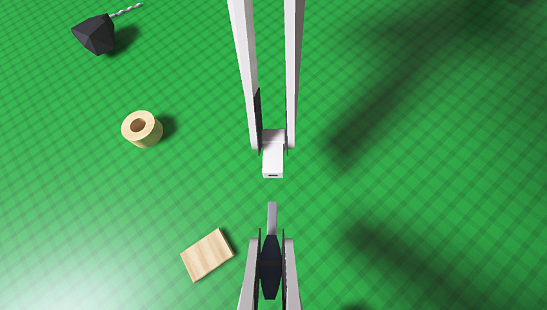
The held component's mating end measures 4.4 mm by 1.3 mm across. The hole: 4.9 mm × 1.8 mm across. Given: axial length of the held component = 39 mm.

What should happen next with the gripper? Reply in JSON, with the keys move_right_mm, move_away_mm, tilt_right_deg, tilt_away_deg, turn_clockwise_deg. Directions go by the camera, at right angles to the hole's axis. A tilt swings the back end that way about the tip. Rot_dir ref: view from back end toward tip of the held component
{"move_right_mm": -0.1, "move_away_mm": 0.0, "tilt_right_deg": 0, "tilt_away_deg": 0, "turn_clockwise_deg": 0}
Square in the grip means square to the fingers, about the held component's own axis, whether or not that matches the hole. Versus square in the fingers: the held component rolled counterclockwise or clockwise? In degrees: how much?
Hard to tell from this view: probably between 28° clockwise and 21° counterclockwise. I'd look again from closer, or from another side.
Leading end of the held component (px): (272, 202)
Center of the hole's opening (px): (273, 175)
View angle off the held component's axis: 73°
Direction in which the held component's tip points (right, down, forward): [0.03, -0.89, 0.46]
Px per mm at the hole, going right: 2.1
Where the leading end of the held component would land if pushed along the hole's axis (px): (273, 175)
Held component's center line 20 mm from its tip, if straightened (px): (271, 248)
